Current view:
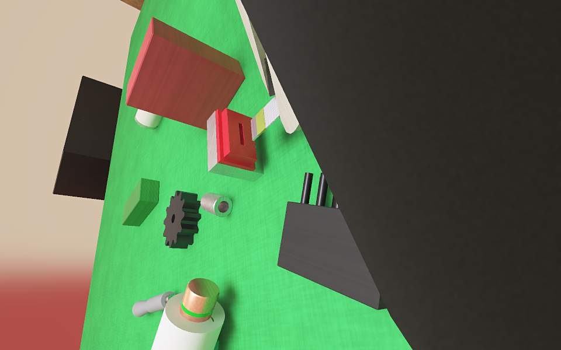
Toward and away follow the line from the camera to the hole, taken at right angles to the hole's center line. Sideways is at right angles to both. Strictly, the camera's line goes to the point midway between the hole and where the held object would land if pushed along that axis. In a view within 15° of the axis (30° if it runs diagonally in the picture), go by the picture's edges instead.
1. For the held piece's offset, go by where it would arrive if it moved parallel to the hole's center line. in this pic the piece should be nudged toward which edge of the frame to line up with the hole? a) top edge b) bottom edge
a

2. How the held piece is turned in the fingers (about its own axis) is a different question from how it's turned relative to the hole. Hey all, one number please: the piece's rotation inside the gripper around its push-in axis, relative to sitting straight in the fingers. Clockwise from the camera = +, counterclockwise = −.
22.8°

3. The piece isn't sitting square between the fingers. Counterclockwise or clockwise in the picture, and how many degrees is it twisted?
Clockwise, 22.8°

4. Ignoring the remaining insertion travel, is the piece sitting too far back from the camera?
No.

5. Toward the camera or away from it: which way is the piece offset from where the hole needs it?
Toward

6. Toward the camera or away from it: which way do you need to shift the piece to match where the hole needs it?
Away
